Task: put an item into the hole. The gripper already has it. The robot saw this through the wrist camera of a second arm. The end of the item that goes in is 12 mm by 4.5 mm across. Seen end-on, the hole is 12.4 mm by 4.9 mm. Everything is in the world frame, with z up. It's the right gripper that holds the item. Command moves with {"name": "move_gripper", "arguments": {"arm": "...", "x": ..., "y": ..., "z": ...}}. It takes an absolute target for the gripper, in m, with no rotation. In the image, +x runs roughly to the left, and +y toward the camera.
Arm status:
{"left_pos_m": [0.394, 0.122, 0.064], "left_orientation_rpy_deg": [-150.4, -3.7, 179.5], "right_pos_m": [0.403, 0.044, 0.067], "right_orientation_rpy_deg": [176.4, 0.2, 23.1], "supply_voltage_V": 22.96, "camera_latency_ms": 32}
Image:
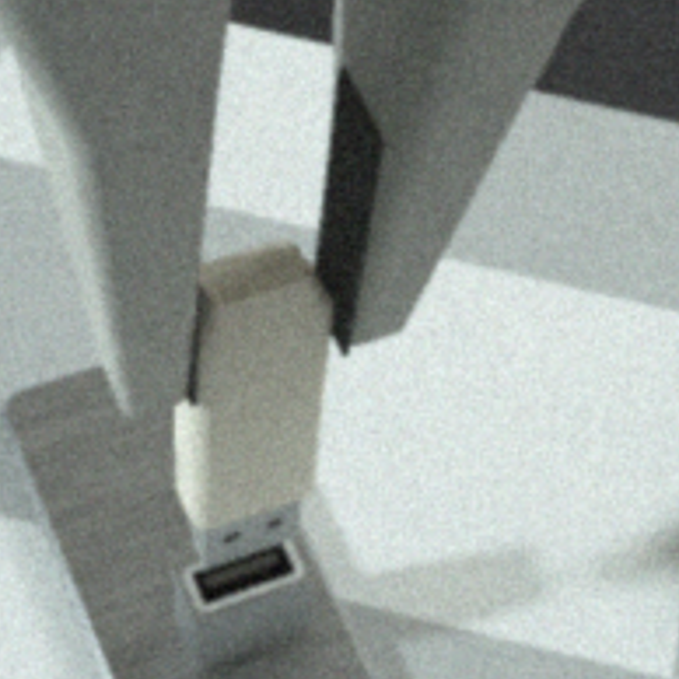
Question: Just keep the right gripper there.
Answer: {"name": "move_gripper", "arguments": {"arm": "right", "x": 0.403, "y": 0.044, "z": 0.067}}

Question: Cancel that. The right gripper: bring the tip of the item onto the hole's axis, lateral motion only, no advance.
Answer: {"name": "move_gripper", "arguments": {"arm": "right", "x": 0.403, "y": 0.044, "z": 0.067}}
